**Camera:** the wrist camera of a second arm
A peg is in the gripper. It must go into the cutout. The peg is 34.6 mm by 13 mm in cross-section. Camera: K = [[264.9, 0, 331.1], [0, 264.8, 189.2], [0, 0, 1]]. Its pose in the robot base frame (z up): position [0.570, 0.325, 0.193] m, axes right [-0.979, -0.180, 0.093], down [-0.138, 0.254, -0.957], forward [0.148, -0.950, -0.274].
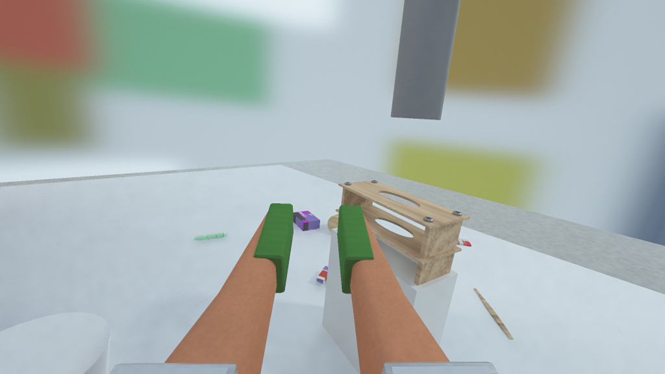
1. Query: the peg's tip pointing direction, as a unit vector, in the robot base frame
[-0.03, 0.00, -1.00]
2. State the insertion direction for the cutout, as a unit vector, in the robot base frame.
[0.00, 0.00, -1.00]
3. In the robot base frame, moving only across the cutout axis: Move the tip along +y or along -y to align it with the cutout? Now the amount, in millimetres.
Can't tell exactly from this view: probably between 7.0 mm -y and 4.0 mm +y. A closer look or another angle would help.
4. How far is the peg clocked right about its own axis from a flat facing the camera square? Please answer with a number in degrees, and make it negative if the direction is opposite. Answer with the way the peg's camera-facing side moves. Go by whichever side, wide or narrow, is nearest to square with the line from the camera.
-25
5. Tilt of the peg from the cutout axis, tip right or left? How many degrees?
right, 2°
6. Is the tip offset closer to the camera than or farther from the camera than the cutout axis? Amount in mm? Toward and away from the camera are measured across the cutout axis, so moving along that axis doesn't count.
Hard to tell from this view: probably between 0.0 mm and 11.0 mm farther. A closer look or another angle would help.
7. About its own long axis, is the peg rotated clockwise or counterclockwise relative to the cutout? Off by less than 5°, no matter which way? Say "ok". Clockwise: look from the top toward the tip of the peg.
counterclockwise
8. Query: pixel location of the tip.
(414, 118)
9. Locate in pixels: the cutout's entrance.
(398, 198)
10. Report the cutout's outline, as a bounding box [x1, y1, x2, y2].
[378, 190, 420, 206]
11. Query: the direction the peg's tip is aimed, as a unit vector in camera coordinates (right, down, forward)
[-0.06, 0.96, 0.27]
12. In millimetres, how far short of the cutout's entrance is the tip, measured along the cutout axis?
55.2 mm
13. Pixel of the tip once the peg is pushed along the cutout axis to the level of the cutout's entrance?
(400, 197)
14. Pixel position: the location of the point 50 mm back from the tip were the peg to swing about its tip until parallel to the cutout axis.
(428, 34)
